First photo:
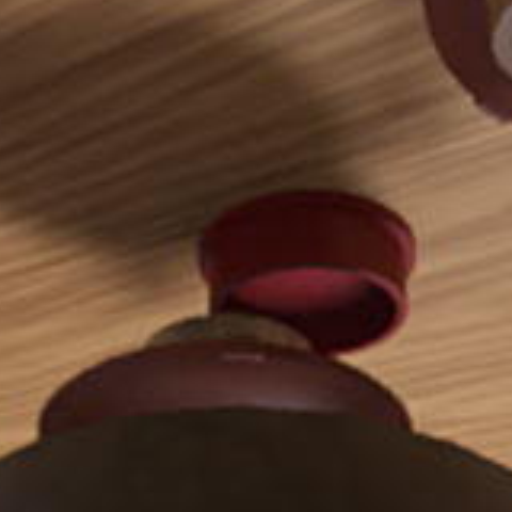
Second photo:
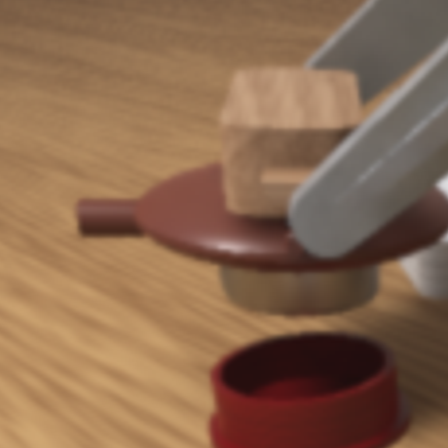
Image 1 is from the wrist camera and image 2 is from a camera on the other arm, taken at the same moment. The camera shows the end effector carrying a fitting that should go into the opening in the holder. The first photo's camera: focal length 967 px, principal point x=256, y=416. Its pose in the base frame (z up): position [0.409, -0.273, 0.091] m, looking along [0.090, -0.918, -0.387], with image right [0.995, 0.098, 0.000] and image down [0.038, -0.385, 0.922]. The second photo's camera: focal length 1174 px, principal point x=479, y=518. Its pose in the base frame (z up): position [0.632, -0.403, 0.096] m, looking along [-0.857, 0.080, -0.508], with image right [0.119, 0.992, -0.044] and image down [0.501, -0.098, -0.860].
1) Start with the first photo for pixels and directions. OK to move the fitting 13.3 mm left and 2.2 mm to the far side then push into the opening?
No. That move goes the wrong way. Swing the fitting's tail end 5° to the far side, pivoting on its leading end. Shift the fitting 13.3 mm right and 2.2 mm to the far side. Then slide it straight in.
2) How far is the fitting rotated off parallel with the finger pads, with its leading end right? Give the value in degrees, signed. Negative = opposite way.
0
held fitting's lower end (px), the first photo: x=227, y=361
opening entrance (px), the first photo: x=307, y=316
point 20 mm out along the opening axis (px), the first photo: x=310, y=426
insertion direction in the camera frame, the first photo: [0.00, -0.92, 0.39]
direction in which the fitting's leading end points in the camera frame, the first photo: [0.00, -0.89, 0.46]
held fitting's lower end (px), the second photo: x=301, y=291
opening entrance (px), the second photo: x=303, y=365
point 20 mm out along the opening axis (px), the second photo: x=289, y=258
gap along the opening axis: 9.3 mm
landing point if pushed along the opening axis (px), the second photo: x=307, y=337
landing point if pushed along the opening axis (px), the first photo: x=228, y=310
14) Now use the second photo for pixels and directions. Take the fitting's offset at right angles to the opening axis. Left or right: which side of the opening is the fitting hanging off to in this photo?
right
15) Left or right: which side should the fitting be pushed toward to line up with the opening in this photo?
left
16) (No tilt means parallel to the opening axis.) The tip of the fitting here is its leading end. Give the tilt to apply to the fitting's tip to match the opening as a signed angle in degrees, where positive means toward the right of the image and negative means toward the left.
+5°
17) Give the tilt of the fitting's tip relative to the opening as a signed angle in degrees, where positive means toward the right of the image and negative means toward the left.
-5°
